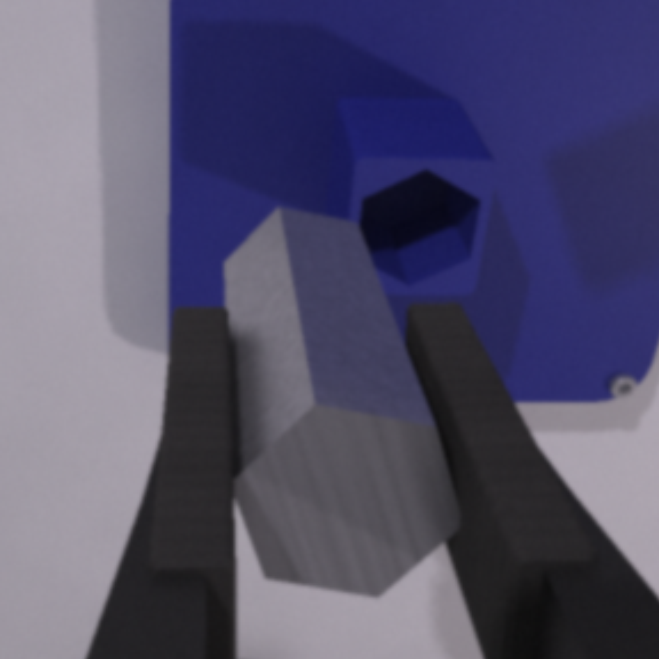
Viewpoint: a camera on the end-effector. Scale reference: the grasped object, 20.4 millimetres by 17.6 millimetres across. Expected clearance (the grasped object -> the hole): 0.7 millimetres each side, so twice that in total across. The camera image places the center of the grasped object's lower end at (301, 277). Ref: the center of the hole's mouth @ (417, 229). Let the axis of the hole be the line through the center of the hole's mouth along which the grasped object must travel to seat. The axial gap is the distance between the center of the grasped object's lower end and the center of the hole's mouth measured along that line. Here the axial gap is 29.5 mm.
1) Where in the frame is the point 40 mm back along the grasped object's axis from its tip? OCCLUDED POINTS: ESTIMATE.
(337, 454)
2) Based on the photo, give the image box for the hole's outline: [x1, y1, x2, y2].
[356, 172, 479, 282]
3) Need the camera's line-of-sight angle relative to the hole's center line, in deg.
33°
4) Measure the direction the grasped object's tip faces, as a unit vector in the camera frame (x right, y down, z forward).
[-0.02, -0.34, 0.94]
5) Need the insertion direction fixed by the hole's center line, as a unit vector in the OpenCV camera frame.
[-0.04, -0.49, 0.87]
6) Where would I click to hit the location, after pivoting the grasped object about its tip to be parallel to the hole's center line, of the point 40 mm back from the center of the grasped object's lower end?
(341, 512)
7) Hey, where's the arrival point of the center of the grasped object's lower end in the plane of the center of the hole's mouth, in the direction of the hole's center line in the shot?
(283, 172)
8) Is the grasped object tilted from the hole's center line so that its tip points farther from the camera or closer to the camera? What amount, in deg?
Farther, 10°
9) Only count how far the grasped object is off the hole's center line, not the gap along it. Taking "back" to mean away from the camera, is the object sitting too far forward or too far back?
too far forward
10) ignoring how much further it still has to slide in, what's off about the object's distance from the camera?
it's too close
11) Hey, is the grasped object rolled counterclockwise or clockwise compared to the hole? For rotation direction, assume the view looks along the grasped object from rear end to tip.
Counterclockwise
